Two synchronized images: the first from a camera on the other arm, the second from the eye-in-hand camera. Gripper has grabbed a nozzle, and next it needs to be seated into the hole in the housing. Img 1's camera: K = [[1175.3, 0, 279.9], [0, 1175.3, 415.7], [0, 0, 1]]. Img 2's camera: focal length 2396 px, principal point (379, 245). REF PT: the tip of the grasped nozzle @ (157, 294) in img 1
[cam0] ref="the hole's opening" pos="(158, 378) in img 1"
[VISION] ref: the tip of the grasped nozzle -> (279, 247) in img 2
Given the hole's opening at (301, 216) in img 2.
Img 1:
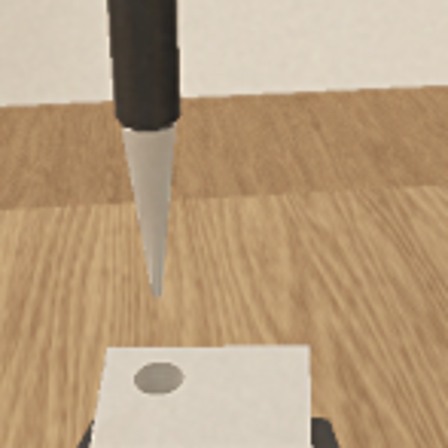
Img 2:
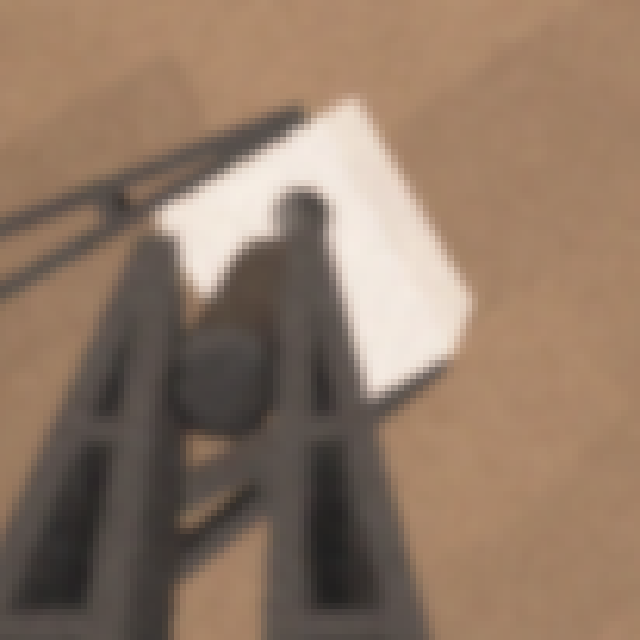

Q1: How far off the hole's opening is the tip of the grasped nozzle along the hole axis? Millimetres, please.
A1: 16.2 mm
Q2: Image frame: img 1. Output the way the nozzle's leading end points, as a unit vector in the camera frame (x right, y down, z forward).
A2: [-0.02, 0.79, 0.61]
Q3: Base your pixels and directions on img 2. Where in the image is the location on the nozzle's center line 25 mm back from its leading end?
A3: (268, 274)
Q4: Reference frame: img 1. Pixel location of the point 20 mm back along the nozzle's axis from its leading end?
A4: (150, 160)
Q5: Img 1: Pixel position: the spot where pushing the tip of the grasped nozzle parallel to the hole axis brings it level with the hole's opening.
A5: (165, 382)
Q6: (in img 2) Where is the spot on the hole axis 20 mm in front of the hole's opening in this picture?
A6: (276, 239)
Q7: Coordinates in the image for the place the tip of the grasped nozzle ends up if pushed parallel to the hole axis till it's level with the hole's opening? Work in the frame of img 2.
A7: (299, 228)
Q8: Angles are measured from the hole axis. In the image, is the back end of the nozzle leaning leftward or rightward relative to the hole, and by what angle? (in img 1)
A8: Rightward, 2°
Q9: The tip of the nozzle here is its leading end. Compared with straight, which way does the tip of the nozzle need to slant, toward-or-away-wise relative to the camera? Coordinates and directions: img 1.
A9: Away from the camera
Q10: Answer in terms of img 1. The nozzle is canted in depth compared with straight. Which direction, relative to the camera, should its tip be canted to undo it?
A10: Away from the camera
